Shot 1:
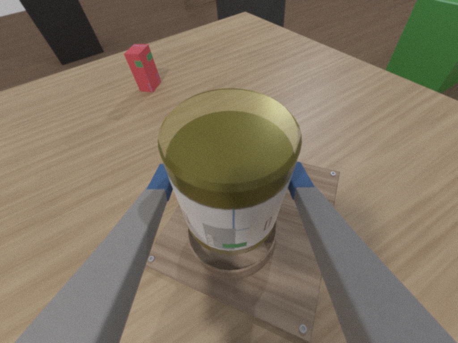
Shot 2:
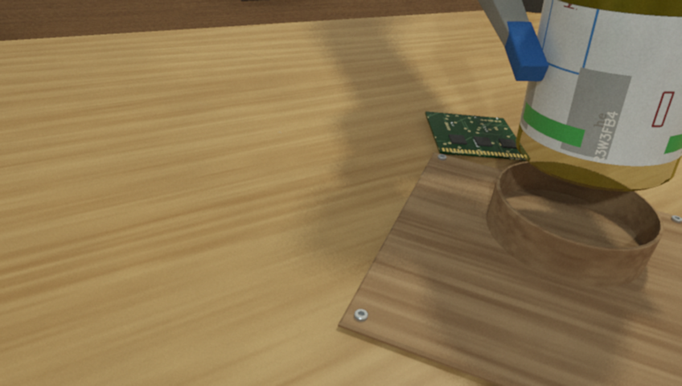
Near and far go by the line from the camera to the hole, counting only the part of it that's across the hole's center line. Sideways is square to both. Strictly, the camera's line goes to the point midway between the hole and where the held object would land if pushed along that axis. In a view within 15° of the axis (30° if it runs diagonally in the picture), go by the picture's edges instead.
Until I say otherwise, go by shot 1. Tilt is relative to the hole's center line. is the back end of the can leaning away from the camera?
no
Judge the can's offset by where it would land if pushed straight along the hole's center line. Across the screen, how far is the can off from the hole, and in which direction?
1.1 mm to the right
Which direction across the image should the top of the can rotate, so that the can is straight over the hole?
Left
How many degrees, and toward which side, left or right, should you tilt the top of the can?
4 degrees, left
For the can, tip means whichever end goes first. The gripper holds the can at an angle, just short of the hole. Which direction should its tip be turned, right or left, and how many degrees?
Right, 4 degrees
